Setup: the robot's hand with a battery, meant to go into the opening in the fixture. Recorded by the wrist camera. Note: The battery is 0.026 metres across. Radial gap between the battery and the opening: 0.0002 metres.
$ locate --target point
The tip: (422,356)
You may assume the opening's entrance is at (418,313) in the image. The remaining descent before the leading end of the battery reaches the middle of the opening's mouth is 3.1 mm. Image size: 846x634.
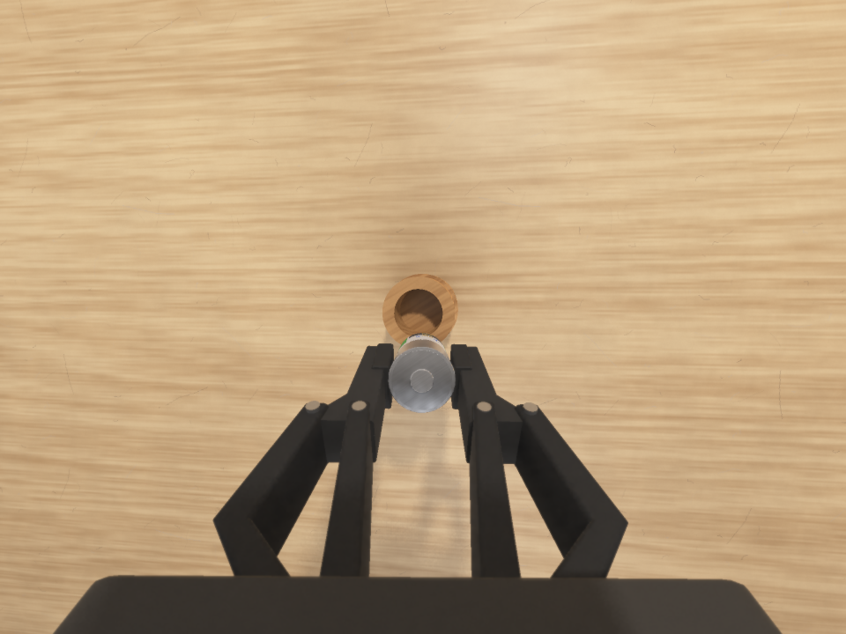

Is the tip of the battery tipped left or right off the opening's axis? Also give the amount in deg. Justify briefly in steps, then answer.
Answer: Tip at (422,356)
50 mm back along its center line: (421,380)
If it were straight, that would be at (409,386)
The difference has a component of 11.9 px right
At about 2.58 px/mm, that's 11.9 / 2.58 = 4.6 mm
Its back end leans asin(4.6 / 50) = 5° that way, so its tip points left
So: left, 5°
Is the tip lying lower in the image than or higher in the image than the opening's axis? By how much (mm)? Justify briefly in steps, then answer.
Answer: Tip at (422,356), opening at (418,313)
Gap along the axis ≈ 3.1 mm
Pushed straight in, it lands at (422,355)
Its miss has a component of 42.0 px down in the image
Scale that way ≈ 1.82 px/mm
Offset = 42.0 / 1.82 = 23.1 mm
So: lower, 23.1 mm
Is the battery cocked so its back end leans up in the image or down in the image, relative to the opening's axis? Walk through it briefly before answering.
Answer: Tip at (422,356)
50 mm back along its center line: (421,380)
If it were straight, that would be at (409,386)
The difference has a component of 6.5 px up in the image
At about 2.51 px/mm, that's 6.5 / 2.51 = 2.6 mm
Its back end leans asin(2.6 / 50) = 3° that way, so its tip points down in the image
So: up
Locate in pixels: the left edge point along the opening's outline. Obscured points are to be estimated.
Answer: (394,313)
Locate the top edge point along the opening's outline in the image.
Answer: (418,288)
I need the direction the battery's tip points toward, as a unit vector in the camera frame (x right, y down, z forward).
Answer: [0.00, -0.06, 1.00]
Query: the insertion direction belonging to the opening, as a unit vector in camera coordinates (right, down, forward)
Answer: [0.09, -0.11, 0.99]
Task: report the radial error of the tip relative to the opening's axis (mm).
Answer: 23.3 mm
